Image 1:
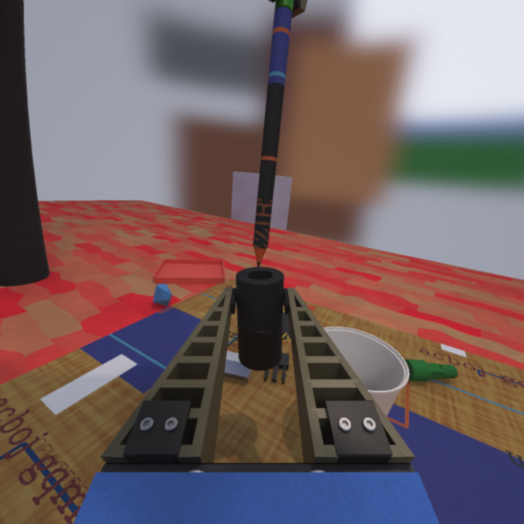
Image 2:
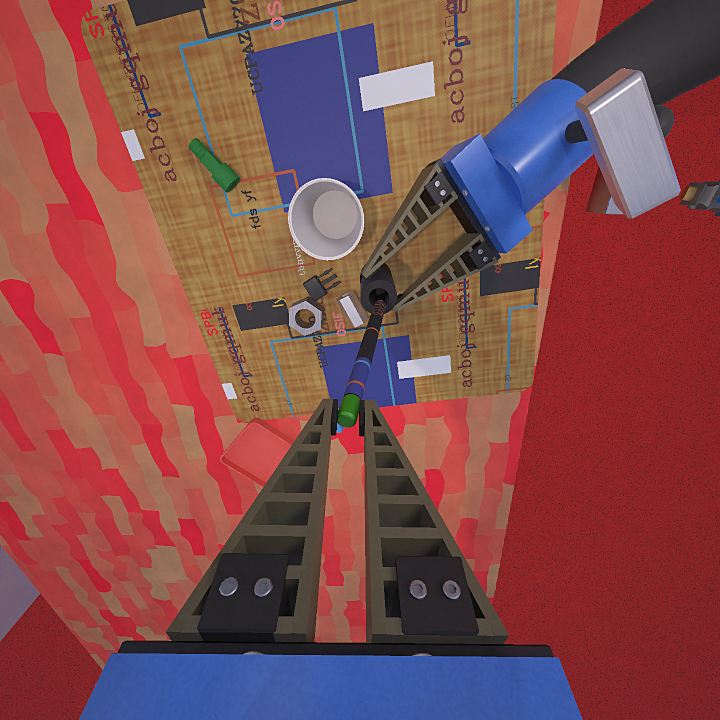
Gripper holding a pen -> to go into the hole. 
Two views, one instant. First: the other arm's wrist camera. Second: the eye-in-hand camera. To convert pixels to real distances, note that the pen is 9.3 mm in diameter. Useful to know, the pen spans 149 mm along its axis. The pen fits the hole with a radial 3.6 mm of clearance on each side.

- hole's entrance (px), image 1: [259, 274]
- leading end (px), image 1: [258, 266]
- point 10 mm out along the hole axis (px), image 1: [259, 259]
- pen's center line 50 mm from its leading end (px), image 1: [266, 182]
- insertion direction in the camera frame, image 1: [0.00, 0.95, 0.31]
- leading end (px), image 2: [381, 300]
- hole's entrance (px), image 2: [378, 298]
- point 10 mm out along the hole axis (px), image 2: [379, 302]
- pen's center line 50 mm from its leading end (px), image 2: [373, 326]
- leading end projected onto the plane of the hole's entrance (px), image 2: [381, 297]
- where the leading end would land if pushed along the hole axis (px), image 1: [258, 275]
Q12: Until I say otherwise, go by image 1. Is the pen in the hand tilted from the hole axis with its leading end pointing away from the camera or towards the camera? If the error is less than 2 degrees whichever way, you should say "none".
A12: towards
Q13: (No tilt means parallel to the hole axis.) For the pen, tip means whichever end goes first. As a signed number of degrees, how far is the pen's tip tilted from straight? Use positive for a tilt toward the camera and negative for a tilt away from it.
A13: +8°
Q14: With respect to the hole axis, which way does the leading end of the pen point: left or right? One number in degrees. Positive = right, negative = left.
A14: -6
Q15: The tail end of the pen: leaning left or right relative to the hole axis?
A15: right
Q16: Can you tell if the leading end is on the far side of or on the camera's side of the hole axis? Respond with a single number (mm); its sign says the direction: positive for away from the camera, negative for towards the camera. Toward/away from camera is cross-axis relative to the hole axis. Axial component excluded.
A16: -1.7
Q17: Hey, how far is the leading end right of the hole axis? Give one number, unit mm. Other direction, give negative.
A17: -0.9
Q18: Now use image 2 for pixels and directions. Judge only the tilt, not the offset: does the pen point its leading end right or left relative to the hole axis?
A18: right
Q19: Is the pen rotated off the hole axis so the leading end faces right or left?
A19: right
